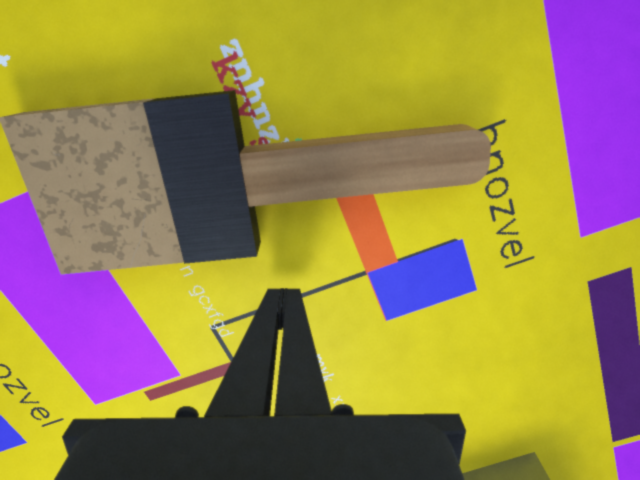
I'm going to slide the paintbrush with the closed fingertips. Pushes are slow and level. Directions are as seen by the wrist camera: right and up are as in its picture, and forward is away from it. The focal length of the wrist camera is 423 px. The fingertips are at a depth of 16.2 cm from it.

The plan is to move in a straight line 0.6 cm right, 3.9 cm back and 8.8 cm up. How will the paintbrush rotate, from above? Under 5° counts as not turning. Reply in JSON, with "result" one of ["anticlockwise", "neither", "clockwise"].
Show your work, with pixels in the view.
The push goes from (284, 295) to (293, 10).
In the view, it goes mostly up.
The center of mass is at (217, 179).
The push's line passes right of the center of mass.
Pushing up, right of the center of mass, turns it counterclockwise.
Answer: {"result": "anticlockwise"}

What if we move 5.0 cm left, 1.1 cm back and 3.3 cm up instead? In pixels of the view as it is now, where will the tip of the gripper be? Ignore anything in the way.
(142, 208)

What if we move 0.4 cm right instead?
(294, 295)

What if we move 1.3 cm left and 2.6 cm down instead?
(251, 364)
